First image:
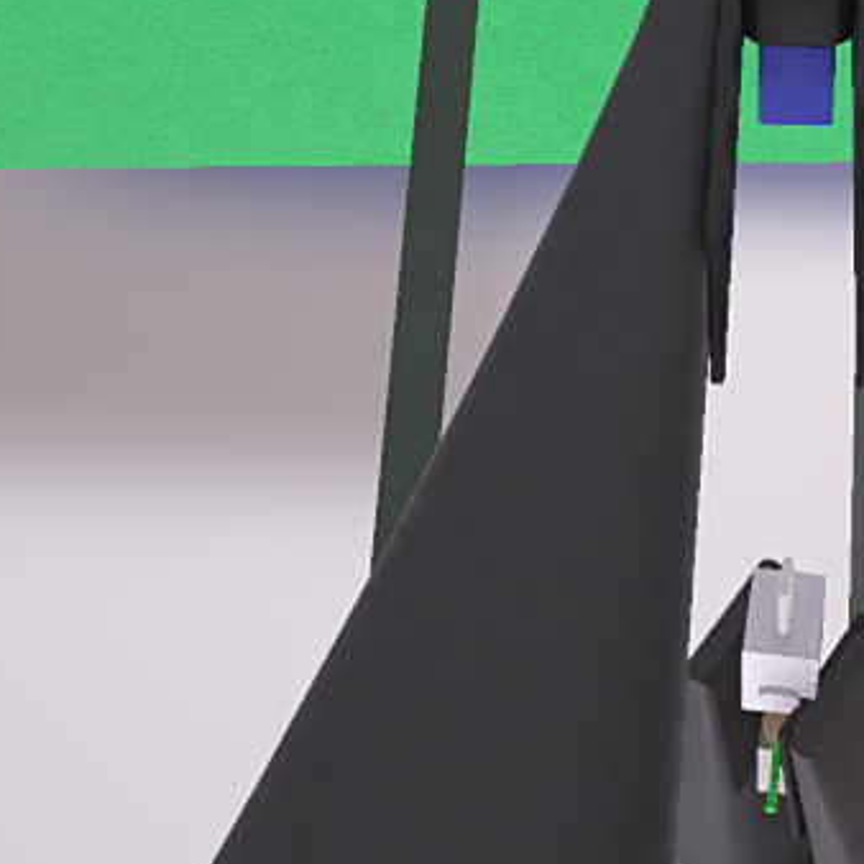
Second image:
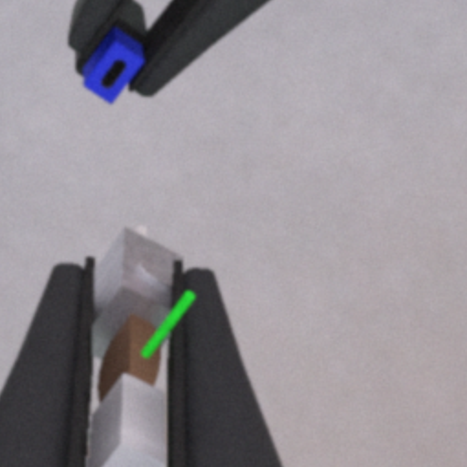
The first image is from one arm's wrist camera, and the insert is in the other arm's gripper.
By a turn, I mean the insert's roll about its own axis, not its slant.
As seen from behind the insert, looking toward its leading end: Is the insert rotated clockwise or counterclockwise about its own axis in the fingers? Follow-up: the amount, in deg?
29° clockwise

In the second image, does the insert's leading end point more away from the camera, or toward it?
away

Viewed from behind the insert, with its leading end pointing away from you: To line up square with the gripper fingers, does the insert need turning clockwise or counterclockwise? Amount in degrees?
29° counterclockwise

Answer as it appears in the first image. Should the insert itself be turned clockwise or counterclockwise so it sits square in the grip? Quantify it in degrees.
29° clockwise
